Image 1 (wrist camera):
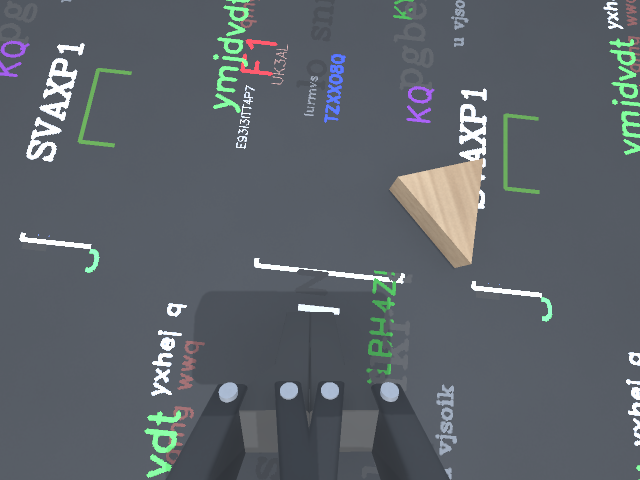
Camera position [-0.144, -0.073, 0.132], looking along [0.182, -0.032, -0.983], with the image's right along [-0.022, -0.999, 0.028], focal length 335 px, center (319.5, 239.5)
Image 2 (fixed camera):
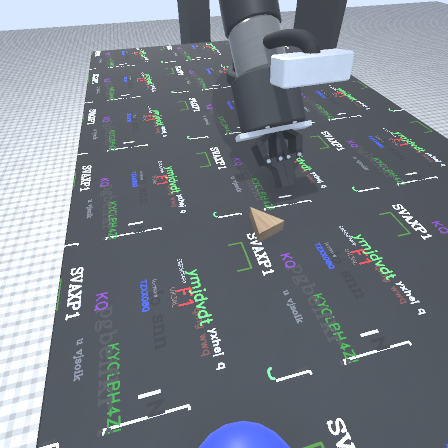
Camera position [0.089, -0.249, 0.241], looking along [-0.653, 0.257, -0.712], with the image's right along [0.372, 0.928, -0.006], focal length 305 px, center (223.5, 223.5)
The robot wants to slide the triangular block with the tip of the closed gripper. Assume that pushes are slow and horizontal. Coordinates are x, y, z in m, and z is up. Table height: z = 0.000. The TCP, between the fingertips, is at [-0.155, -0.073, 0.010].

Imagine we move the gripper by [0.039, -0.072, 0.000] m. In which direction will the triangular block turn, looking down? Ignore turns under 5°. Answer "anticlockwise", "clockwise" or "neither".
anticlockwise
